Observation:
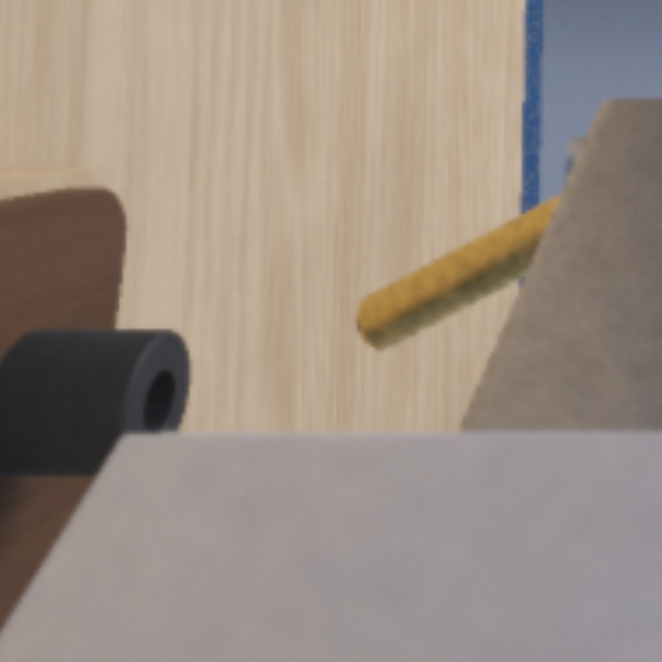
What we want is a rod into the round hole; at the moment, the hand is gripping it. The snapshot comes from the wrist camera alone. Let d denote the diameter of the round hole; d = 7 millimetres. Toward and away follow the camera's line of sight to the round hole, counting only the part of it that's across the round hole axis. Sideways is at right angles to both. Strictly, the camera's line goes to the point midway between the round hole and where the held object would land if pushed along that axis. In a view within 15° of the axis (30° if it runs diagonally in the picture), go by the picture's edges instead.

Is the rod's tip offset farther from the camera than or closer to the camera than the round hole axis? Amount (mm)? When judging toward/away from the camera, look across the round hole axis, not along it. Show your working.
Tip at (366, 327), round hole at (159, 401)
Gap along the axis ≈ 26.3 mm
Pushed straight in, it lands at (140, 327)
Its miss has a component of 34.3 px closer to the camera
Scale that way ≈ 4.11 px/mm
Offset = 34.3 / 4.11 = 8.3 mm
=> 8.3 mm closer
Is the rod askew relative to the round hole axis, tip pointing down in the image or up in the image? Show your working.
Tip at (366, 327)
20 mm back along its center line: (521, 246)
If it were straight, that would be at (538, 328)
The difference has a component of 80.5 px up in the image
At about 9.34 px/mm, that's 80.5 / 9.34 = 8.6 mm
Its back end leans asin(8.6 / 20) = 25° that way, so its tip points down in the image
=> Down
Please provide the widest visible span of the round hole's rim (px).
67
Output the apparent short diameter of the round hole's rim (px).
27
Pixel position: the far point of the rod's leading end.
(376, 326)
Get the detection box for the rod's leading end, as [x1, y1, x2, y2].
[355, 308, 377, 347]
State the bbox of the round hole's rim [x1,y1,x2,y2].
[143, 369, 174, 434]
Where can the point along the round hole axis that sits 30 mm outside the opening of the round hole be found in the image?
(410, 401)
